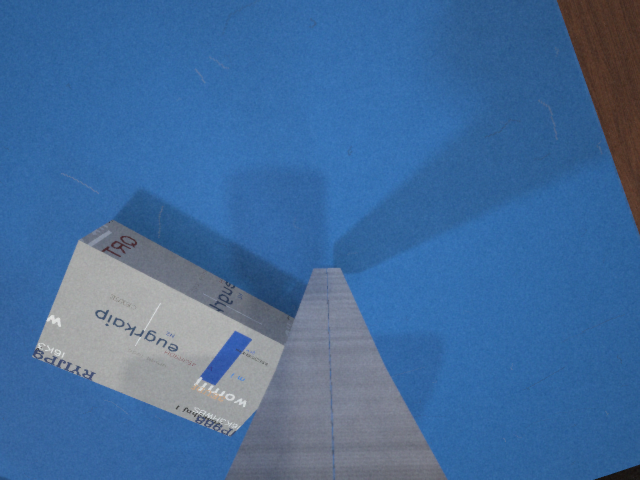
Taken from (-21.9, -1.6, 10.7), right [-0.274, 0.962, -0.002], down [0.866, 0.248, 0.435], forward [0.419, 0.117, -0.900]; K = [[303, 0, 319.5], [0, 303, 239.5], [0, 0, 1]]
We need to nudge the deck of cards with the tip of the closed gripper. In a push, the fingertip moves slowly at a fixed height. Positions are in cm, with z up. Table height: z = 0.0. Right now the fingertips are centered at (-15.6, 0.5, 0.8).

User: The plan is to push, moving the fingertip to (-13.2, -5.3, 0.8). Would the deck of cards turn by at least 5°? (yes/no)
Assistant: yes

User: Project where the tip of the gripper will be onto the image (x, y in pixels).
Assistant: (173, 297)

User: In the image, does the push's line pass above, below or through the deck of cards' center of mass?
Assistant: Above it

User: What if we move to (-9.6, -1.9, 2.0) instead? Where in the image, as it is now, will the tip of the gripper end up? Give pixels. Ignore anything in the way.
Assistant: (234, 397)

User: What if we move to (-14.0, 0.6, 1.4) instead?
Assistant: (319, 324)
